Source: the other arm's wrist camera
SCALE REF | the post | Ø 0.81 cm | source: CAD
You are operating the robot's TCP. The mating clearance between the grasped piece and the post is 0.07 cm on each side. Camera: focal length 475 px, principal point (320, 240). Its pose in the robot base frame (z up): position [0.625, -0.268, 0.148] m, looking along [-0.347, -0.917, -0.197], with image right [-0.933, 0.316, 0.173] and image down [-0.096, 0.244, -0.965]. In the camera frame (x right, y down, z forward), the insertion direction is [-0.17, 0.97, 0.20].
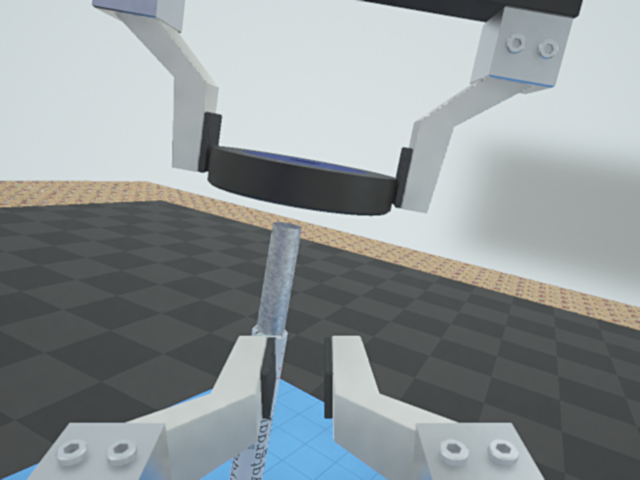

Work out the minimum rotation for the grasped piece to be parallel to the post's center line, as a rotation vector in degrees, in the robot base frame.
[0, 0, 0]
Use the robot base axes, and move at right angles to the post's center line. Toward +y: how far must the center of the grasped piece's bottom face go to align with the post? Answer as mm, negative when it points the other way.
9.3
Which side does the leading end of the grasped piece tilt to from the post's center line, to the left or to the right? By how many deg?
0°
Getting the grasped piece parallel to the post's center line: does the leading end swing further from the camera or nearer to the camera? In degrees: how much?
0°
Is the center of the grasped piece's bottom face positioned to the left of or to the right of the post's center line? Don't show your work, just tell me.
right
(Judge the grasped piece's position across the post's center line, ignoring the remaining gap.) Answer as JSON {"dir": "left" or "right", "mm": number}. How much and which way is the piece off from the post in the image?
{"dir": "right", "mm": 2.1}
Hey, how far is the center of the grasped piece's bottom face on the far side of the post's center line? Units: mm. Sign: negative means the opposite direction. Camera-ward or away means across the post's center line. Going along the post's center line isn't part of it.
10.3
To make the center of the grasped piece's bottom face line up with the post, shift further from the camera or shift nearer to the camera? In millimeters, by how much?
nearer, 10.3 mm
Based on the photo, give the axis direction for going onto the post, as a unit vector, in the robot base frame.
[0.00, 0.00, -1.00]
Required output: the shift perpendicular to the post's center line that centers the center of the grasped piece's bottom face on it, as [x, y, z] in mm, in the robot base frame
[5.0, 9.3, 0.0]
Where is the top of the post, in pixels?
(287, 225)
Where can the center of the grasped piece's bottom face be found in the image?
(299, 196)
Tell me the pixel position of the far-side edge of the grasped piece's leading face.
(300, 187)
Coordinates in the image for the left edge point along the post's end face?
(273, 222)
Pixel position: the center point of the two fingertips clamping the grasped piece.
(300, 188)
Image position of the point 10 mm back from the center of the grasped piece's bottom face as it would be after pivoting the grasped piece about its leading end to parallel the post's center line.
(305, 162)
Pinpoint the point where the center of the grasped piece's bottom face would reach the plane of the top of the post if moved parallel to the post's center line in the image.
(295, 220)
